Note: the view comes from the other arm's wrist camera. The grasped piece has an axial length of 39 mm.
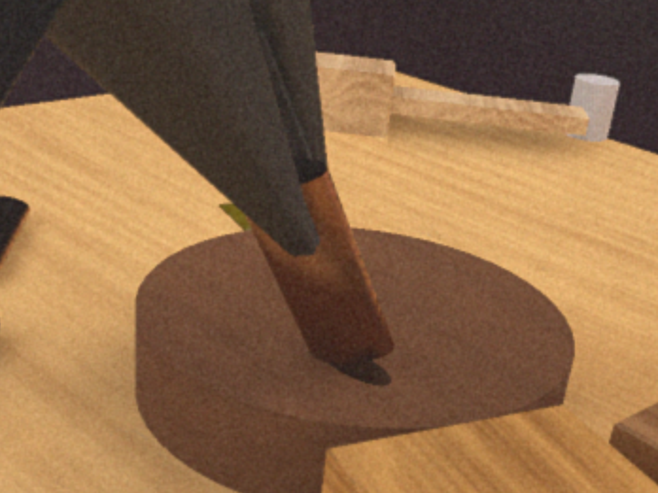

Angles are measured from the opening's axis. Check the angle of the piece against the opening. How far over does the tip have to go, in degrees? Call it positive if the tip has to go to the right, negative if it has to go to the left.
-20°

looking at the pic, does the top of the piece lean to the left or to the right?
left

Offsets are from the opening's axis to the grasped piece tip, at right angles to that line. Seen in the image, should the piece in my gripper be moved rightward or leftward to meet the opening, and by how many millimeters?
Rightward, 1 mm

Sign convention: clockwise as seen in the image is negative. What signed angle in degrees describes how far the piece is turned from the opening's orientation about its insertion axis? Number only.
34

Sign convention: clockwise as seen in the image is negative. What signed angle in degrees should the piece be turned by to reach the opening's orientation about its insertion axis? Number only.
-34

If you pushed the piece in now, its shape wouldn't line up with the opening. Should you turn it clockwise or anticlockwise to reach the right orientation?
Turn it clockwise.

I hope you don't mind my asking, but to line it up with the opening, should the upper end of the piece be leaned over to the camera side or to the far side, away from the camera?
Far side

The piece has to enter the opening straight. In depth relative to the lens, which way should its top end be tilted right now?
Away from the lens

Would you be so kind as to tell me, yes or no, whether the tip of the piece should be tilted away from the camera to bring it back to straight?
No
